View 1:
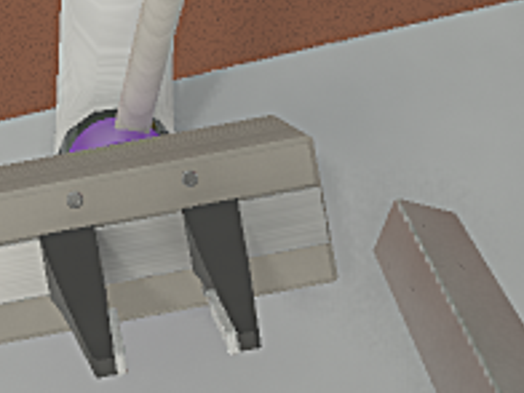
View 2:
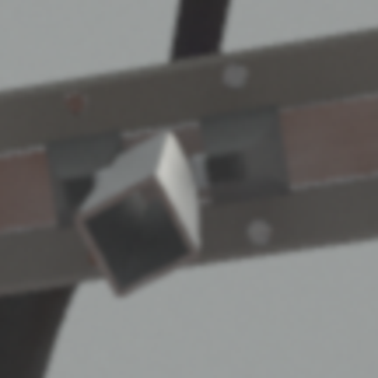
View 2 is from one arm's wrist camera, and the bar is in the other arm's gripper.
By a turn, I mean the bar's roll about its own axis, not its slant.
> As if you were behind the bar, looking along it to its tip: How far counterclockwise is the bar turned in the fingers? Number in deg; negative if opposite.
-19
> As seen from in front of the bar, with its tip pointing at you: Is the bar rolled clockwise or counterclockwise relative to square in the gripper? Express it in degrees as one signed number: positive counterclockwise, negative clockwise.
19
